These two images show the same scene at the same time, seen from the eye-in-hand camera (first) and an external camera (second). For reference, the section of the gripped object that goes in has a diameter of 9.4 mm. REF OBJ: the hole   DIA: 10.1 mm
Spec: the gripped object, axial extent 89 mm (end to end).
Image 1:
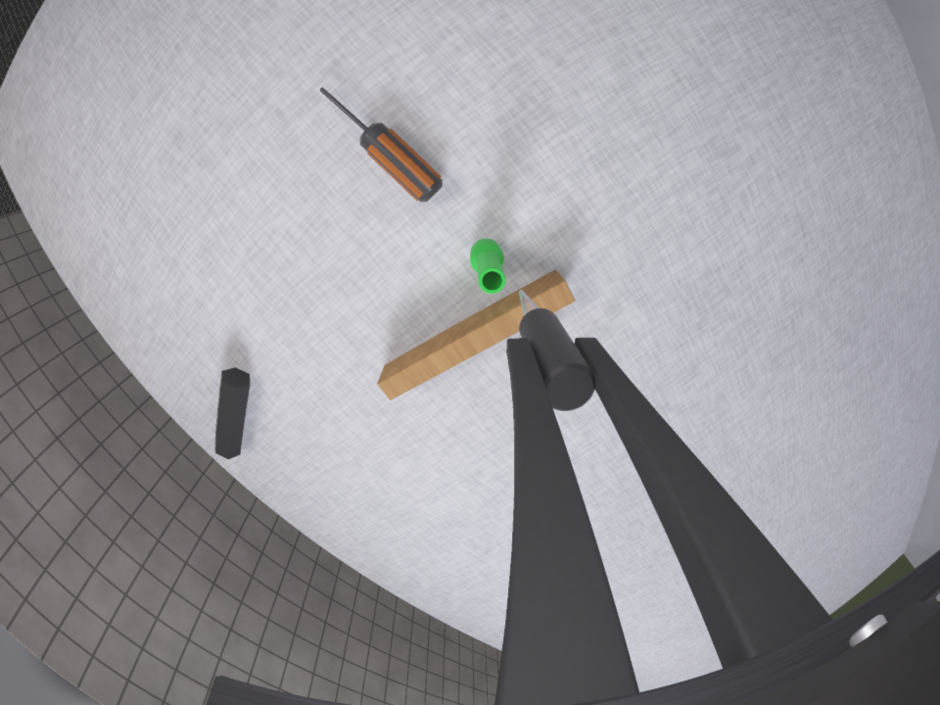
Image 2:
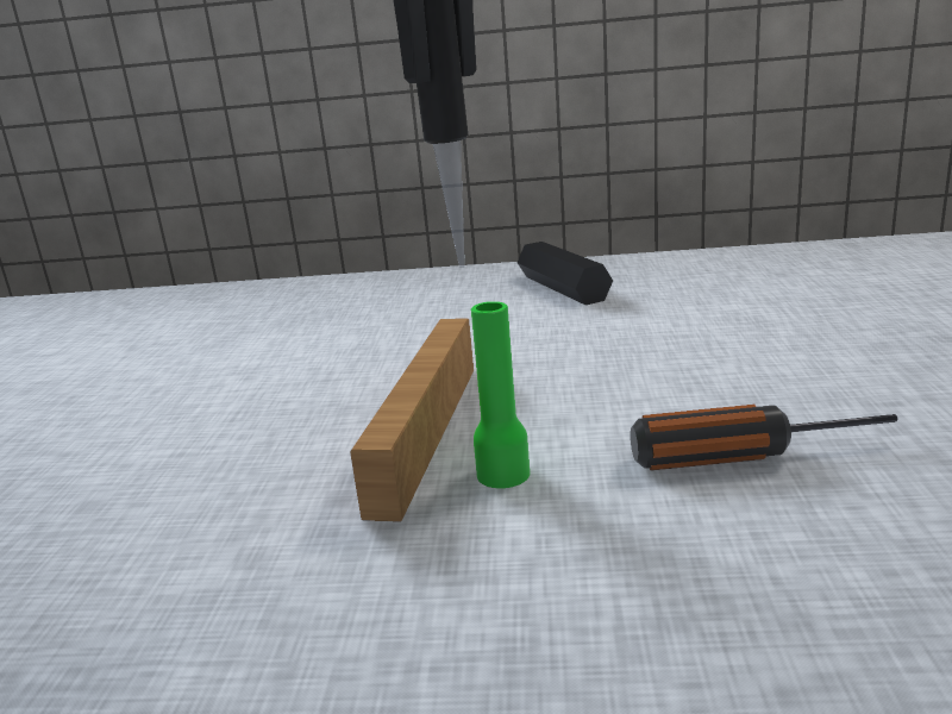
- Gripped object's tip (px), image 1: [520, 291]
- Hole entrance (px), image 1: [492, 280]
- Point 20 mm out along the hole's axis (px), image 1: [494, 292]
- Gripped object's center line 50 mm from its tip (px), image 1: [542, 333]
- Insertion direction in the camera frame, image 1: [-0.02, -0.42, 0.91]
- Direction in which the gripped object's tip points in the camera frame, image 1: [-0.05, -0.43, 0.90]
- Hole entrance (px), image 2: [489, 306]
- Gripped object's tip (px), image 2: [462, 267]
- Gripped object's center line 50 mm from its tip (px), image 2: [444, 120]
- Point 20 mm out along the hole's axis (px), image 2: [484, 254]
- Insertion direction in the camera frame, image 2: [0.09, 0.93, 0.37]
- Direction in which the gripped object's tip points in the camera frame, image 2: [0.11, 0.92, 0.38]
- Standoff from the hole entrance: 18.4 mm
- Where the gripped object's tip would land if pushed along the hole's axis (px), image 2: [466, 316]
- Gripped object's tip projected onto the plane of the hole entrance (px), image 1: [516, 281]
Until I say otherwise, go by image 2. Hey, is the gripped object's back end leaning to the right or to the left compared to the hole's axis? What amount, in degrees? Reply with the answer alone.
Left, 1°
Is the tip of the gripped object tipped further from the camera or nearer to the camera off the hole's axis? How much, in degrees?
Further, 1°
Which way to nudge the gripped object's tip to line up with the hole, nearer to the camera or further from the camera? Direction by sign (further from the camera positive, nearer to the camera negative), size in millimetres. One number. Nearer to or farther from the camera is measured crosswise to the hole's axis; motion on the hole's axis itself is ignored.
+8.8
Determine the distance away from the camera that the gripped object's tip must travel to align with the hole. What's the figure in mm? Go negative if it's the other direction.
+8.8
